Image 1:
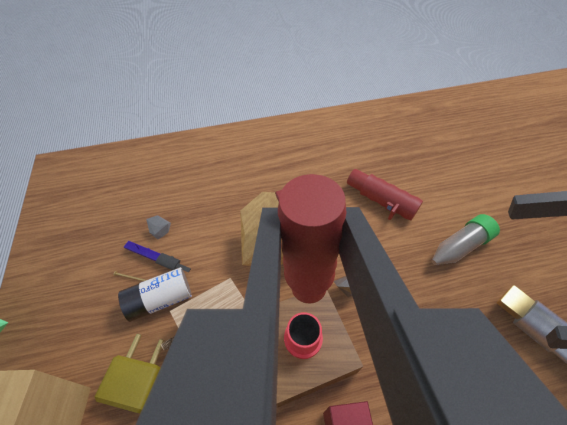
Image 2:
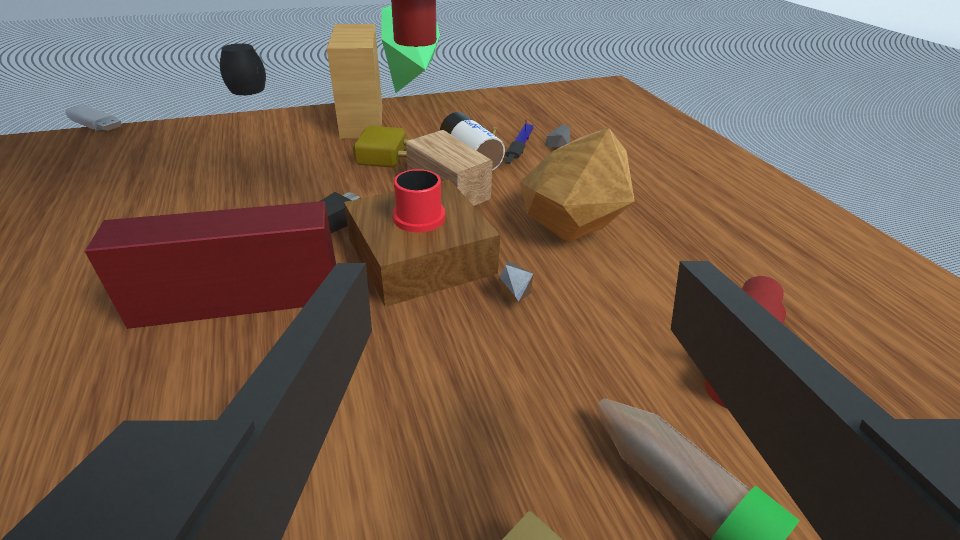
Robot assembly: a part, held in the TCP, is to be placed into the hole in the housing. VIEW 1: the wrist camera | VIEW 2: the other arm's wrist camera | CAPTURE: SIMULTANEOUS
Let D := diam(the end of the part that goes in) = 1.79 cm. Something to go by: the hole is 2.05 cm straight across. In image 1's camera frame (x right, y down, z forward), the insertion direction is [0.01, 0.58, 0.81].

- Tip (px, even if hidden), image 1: (308, 287)
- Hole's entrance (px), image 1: (304, 329)
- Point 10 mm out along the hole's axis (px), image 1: (305, 324)
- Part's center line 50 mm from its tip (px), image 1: (310, 234)
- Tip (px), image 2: (415, 41)
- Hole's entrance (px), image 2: (417, 179)
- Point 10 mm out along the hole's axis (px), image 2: (416, 161)
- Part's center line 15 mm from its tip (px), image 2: (413, 2)
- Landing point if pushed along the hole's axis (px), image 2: (421, 179)
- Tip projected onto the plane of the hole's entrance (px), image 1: (303, 326)

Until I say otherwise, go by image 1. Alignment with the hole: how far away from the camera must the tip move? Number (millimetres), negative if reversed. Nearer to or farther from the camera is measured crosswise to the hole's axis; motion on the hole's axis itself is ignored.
-2

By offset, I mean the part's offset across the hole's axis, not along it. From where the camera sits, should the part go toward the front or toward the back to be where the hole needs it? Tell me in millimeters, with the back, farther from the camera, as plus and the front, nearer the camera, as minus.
-2 mm

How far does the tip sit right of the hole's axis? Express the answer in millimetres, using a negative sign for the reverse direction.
-1
